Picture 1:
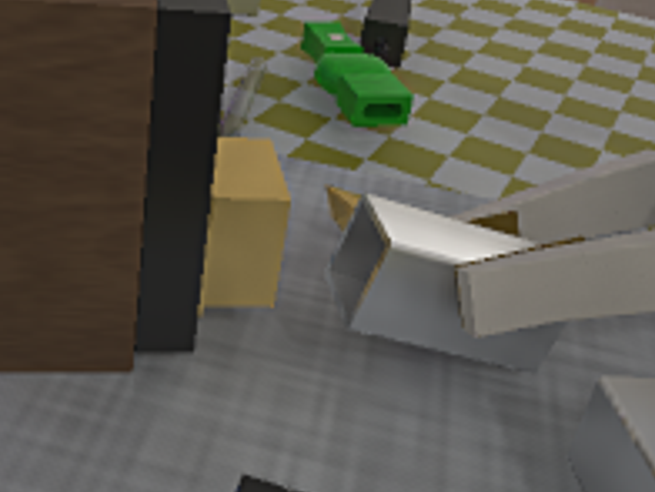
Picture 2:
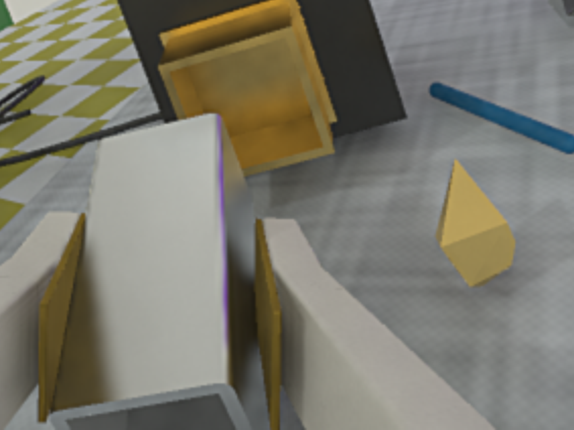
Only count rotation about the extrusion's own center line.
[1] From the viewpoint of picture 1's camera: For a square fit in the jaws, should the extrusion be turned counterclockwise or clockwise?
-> Counterclockwise
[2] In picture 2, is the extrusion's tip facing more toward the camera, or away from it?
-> Away
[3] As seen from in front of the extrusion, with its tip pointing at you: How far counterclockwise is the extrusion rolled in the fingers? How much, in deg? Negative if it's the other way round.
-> -18
